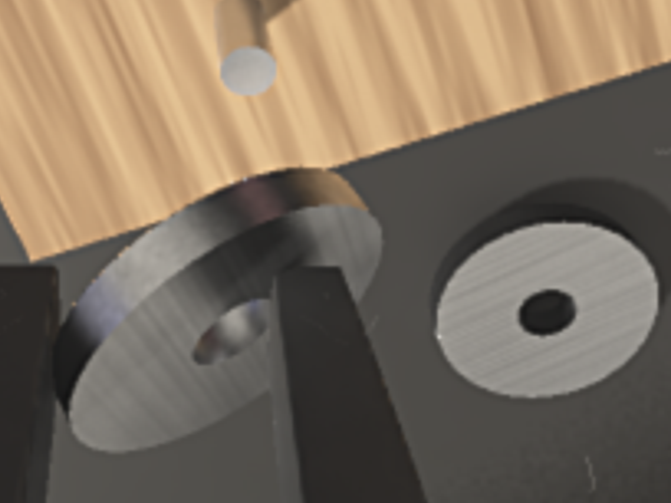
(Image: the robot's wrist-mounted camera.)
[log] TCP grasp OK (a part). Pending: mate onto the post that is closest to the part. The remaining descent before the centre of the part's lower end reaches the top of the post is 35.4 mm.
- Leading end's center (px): (209, 291)
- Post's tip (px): (248, 71)
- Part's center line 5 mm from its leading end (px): (233, 330)
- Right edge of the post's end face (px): (276, 68)
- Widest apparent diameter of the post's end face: 57 px
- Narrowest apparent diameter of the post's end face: 48 px
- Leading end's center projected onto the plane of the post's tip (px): (194, 104)

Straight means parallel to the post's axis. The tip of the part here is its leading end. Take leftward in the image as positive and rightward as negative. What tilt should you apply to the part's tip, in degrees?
-25°

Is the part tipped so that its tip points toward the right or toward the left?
Its tip points toward the left.

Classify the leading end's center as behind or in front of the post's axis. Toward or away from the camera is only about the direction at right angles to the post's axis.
Behind

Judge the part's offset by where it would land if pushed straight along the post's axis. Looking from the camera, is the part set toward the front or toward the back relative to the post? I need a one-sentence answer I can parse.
It is set toward the back.

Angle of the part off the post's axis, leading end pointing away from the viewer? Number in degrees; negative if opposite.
-21

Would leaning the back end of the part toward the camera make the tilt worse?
No

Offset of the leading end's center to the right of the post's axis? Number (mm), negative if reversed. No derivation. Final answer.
-8

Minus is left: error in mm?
-8 mm
